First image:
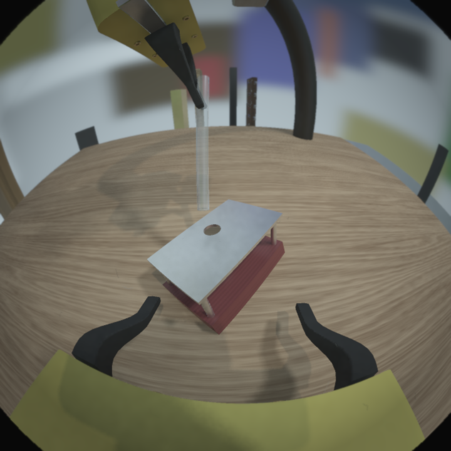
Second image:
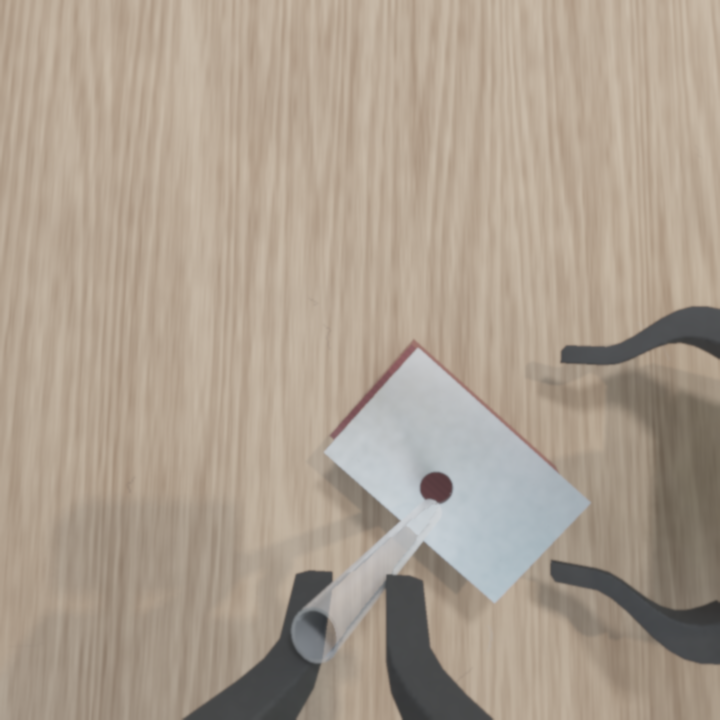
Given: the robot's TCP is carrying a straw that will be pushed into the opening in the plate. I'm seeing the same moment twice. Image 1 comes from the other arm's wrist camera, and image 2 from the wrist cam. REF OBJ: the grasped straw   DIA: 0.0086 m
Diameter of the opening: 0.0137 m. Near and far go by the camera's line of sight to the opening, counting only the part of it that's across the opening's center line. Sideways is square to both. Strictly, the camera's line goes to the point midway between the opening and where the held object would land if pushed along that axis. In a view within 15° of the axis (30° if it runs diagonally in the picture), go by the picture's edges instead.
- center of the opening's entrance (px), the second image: (436, 488)
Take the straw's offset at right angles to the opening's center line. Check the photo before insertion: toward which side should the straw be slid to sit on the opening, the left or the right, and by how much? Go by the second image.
The right, 5.4 mm
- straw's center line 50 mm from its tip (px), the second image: (394, 549)
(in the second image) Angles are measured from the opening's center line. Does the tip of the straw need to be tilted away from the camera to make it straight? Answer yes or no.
no
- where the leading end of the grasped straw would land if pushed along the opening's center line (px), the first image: (207, 226)
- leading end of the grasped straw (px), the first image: (203, 209)
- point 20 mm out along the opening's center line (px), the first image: (206, 206)
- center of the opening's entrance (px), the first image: (212, 229)
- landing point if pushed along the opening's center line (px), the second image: (425, 496)
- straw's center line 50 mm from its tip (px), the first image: (202, 140)
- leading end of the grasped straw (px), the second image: (430, 511)
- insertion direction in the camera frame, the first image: [0.16, 0.80, 0.58]
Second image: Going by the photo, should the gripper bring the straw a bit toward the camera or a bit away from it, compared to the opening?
A bit toward the camera, 1.6 mm.
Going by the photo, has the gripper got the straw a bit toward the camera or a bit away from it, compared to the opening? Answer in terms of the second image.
A bit away from the camera, 1.6 mm.
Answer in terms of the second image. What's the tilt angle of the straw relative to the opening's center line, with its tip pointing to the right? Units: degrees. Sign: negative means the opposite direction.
13
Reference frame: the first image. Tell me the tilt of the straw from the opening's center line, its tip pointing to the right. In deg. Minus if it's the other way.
-13
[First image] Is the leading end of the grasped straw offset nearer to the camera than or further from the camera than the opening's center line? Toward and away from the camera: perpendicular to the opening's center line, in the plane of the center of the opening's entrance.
further
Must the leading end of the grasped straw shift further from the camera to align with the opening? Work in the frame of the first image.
no
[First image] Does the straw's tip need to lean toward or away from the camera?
It needs to lean away from the camera.
